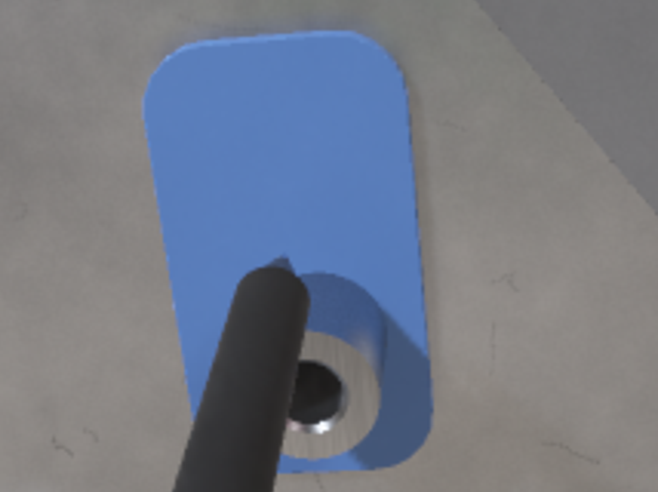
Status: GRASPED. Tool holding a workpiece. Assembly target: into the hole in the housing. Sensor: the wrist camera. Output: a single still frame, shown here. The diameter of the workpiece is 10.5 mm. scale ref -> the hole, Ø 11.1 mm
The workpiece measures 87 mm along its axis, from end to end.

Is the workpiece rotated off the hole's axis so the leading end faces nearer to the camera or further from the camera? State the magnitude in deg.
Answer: 1 degree nearer
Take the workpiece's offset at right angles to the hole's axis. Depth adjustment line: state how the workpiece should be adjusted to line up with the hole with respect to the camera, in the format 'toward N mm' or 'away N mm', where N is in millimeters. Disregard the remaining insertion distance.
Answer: away 23.0 mm
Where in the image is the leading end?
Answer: [283, 256]
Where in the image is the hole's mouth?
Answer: [307, 396]
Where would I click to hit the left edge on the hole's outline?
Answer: [272, 387]
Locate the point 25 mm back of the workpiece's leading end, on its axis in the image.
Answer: [263, 335]
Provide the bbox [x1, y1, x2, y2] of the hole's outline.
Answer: [272, 364, 343, 427]
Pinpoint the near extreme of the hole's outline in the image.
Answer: [315, 365]
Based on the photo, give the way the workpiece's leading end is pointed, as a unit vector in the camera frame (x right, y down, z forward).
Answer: [0.08, -0.45, 0.89]
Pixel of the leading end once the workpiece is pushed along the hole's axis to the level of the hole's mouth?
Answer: [285, 249]
